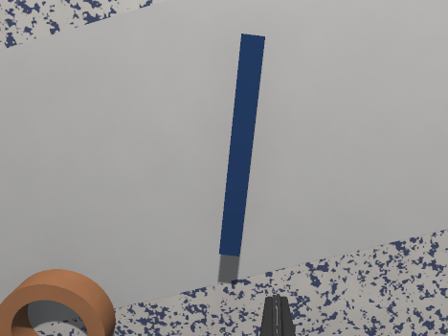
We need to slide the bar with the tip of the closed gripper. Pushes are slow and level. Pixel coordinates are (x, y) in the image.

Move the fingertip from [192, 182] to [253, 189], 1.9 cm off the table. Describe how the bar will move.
It slides, and turns counterclockwise by about 15° (seen from above).
